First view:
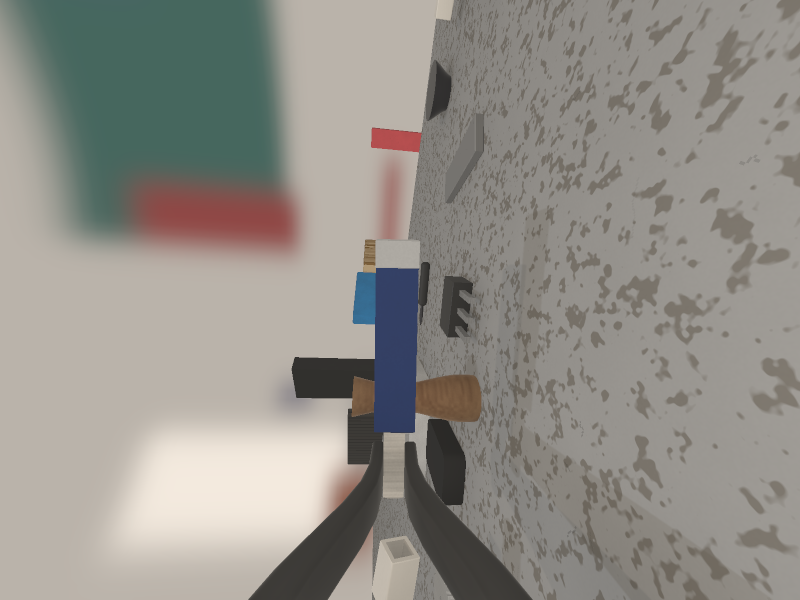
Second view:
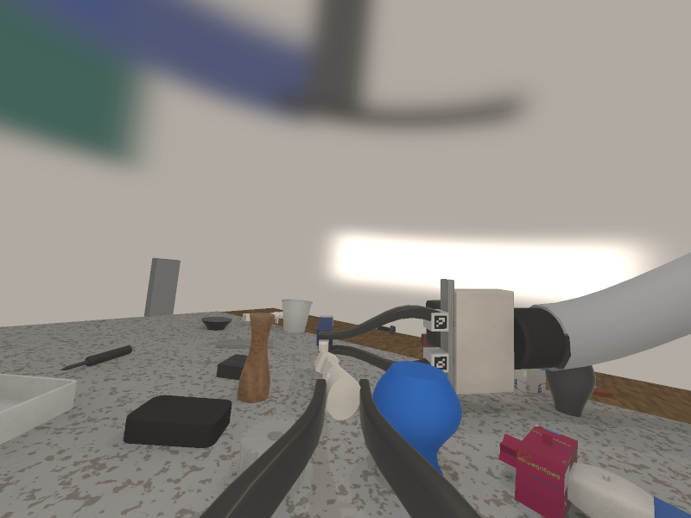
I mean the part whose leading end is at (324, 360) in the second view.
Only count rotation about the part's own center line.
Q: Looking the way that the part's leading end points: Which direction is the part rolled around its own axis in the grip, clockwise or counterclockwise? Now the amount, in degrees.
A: clockwise, 24 degrees
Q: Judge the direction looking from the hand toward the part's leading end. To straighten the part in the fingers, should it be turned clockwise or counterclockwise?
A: counterclockwise
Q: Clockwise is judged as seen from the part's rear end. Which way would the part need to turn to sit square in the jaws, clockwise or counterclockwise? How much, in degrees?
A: counterclockwise, 24 degrees
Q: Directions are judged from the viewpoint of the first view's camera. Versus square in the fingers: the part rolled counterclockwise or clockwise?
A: counterclockwise
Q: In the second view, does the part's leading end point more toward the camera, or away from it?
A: away
